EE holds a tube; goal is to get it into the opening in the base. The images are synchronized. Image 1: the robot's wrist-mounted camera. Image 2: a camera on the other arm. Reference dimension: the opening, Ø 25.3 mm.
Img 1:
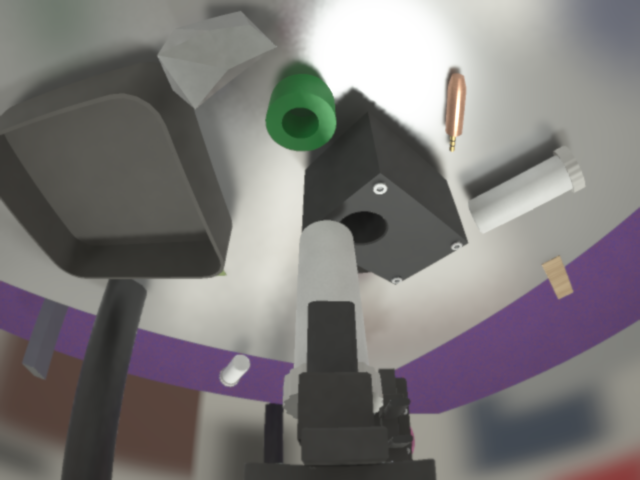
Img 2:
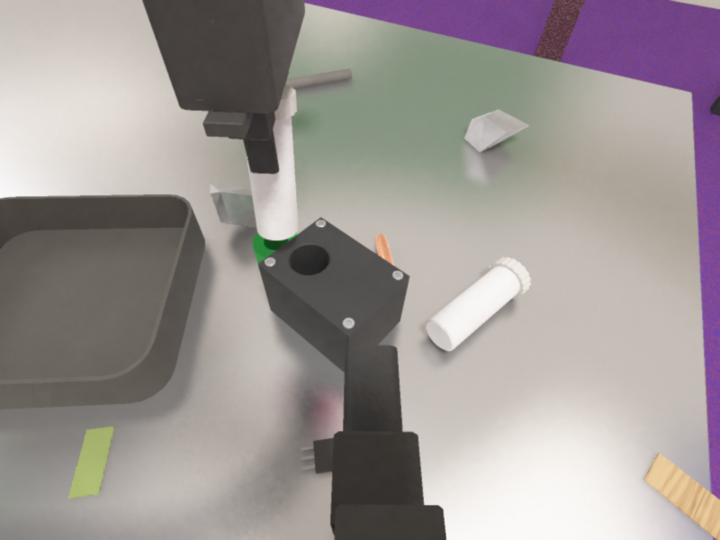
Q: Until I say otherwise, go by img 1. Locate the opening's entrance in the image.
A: (362, 229)
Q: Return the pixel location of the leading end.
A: (326, 240)
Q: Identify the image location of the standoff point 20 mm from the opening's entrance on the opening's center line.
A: (365, 261)
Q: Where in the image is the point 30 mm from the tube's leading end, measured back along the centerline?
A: (328, 288)
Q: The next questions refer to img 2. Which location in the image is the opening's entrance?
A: (309, 258)
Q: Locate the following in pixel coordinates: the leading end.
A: (278, 229)
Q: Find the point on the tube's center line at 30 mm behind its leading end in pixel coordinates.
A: (273, 185)
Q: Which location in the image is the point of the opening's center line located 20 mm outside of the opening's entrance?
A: (306, 237)
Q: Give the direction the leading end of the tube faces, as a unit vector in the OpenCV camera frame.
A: [-0.05, 0.76, 0.65]
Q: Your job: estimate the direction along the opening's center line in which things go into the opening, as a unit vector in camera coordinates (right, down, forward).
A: [-0.03, 0.62, 0.79]
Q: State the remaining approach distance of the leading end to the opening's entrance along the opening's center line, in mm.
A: 15.5 mm
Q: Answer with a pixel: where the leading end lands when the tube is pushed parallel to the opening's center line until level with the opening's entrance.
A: (281, 246)
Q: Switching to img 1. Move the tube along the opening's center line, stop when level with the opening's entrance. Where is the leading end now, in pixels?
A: (325, 216)
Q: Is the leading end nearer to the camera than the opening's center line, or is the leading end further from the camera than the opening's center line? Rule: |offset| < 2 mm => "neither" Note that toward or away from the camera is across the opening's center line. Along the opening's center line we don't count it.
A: Nearer
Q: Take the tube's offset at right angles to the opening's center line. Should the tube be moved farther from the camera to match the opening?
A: Yes
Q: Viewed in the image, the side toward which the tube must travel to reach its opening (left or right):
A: Right
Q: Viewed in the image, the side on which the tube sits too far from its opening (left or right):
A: Left
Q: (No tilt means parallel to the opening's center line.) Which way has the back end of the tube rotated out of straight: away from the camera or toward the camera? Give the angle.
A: Toward the camera, 11.5°
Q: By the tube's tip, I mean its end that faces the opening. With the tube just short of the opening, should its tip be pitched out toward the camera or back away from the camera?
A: Out toward the camera
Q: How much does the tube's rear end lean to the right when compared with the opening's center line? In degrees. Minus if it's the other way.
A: +1.9
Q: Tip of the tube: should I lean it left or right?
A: Right.
